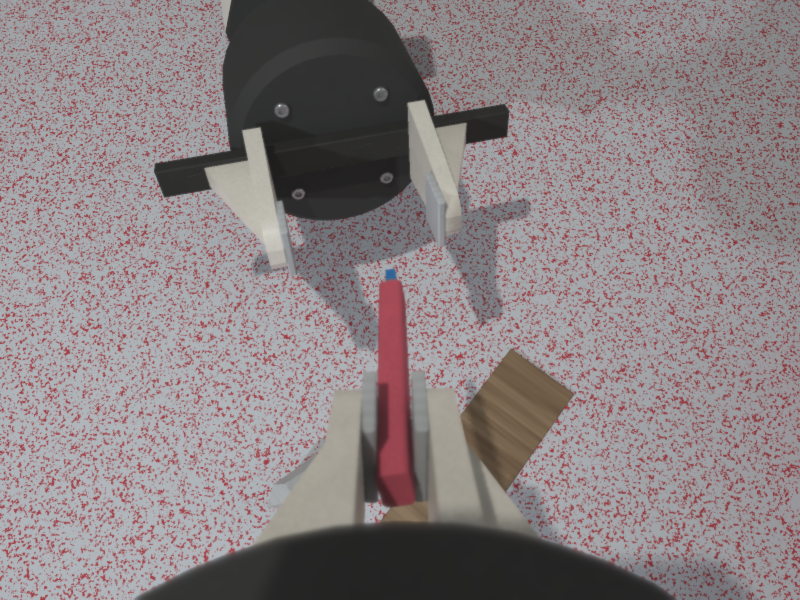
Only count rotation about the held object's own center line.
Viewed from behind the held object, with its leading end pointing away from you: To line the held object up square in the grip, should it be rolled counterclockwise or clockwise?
Clockwise
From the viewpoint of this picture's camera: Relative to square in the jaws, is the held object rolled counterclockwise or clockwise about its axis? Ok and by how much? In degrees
Counterclockwise, 9°
